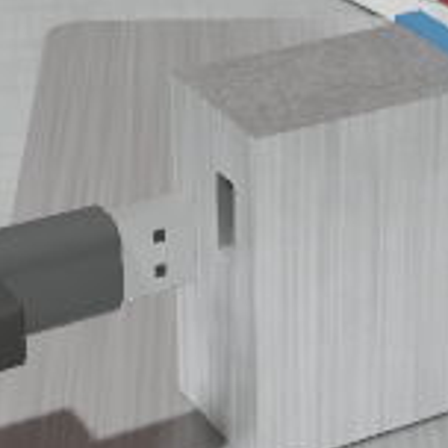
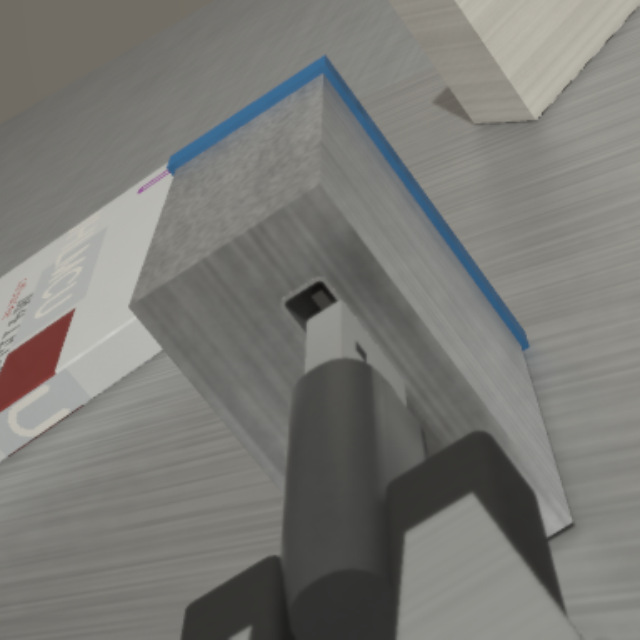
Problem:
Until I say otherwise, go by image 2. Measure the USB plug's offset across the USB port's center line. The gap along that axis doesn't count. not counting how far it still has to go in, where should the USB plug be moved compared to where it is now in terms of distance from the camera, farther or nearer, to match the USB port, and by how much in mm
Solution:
farther, 2.0 mm

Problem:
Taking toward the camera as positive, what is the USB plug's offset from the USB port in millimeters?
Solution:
2.0 mm

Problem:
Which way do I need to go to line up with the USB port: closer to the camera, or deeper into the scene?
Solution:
Deeper into the scene.

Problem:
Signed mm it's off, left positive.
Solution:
-2.3 mm

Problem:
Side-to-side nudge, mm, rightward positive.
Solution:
-2.3 mm
